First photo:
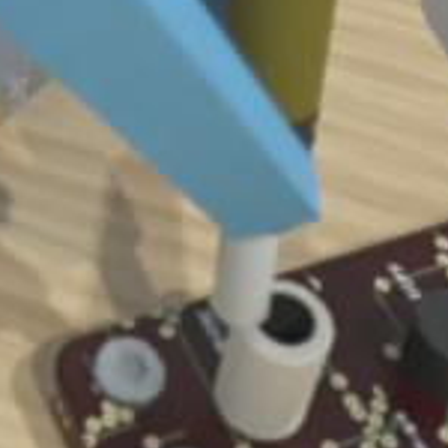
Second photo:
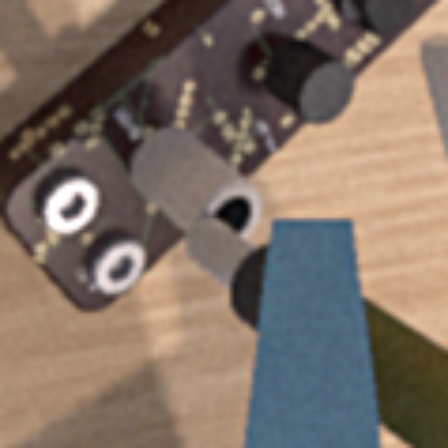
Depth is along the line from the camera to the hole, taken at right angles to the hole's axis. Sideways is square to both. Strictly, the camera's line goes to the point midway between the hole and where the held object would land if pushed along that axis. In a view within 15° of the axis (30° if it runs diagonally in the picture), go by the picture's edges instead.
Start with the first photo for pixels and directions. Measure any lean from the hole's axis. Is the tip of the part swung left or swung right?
It's swung right.

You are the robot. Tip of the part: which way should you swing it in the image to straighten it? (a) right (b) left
b

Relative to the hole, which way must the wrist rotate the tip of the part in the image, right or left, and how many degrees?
Left, 5.9 degrees

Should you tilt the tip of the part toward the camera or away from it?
away

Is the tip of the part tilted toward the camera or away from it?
toward

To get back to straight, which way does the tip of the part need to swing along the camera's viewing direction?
Away from the camera

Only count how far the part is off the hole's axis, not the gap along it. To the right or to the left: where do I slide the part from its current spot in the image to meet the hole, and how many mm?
To the right, 3.4 mm
